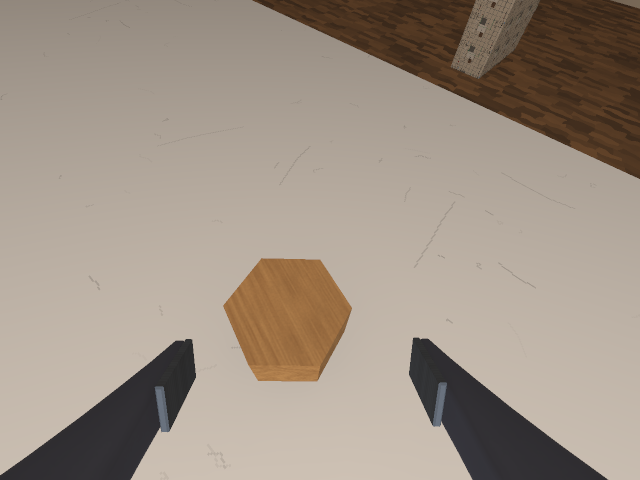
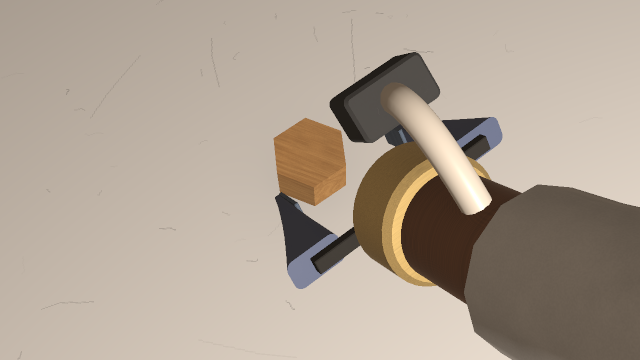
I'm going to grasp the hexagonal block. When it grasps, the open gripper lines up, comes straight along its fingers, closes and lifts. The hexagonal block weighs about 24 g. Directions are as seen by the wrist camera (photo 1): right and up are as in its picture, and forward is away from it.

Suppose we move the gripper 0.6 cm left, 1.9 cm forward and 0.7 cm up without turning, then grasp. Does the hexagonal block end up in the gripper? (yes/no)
yes

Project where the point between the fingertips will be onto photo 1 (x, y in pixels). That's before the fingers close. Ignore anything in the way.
[291, 320]

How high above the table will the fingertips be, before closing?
1.5 cm
